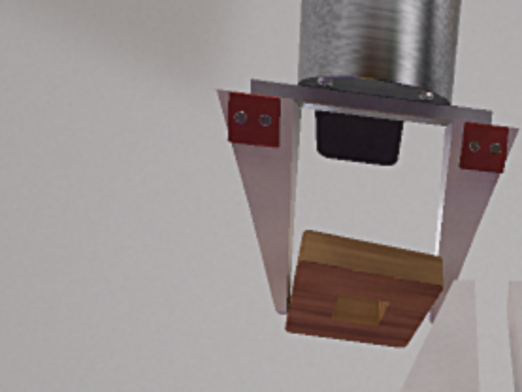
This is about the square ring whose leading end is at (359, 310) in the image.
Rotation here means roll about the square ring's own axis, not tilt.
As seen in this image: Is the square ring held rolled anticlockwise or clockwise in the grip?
clockwise

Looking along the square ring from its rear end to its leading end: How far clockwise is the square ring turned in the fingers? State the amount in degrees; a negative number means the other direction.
-10.1
